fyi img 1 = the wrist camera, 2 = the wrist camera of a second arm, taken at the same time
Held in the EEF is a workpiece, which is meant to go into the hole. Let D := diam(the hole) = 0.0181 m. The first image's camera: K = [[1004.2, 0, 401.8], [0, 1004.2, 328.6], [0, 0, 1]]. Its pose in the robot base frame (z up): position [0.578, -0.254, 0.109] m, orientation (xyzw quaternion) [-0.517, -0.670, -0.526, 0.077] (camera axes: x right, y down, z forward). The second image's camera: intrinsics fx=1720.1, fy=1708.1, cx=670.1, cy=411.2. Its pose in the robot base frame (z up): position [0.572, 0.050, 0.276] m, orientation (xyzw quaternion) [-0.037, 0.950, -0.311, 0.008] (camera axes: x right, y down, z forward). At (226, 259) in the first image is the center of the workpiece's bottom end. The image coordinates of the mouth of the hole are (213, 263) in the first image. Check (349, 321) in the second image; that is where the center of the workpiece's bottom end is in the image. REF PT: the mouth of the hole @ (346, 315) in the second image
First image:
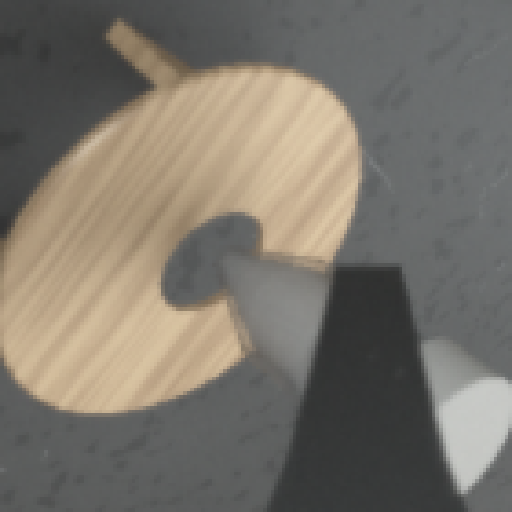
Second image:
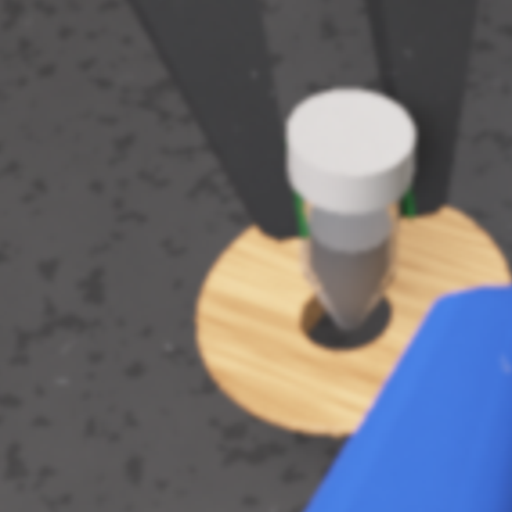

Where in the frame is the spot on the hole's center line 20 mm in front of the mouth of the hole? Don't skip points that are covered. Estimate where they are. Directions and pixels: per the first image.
(295, 349)
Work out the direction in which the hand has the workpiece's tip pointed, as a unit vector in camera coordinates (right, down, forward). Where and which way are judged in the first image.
[-0.67, -0.52, 0.54]
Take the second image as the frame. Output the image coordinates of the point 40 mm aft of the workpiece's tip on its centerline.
(350, 168)
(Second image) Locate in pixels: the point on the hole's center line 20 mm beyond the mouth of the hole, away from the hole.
(330, 246)
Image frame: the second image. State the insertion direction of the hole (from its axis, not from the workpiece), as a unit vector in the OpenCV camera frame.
[-0.01, 0.59, 0.81]
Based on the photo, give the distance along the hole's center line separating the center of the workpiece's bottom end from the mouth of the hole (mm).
0.5 mm
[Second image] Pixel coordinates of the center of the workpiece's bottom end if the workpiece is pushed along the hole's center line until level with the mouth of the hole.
(349, 322)
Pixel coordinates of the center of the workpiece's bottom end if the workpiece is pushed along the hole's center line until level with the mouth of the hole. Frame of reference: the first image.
(224, 257)
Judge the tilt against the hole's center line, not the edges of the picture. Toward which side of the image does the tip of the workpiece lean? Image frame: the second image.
Left
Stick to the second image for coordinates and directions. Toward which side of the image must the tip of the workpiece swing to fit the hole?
Right
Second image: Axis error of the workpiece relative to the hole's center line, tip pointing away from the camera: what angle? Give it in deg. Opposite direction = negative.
0
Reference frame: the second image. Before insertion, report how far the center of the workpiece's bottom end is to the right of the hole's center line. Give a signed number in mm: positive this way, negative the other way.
0.3
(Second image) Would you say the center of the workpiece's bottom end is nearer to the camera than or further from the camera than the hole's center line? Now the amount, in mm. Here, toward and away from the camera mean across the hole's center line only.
nearer, 1.9 mm
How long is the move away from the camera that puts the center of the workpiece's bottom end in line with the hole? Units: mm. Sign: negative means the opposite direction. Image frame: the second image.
1.9
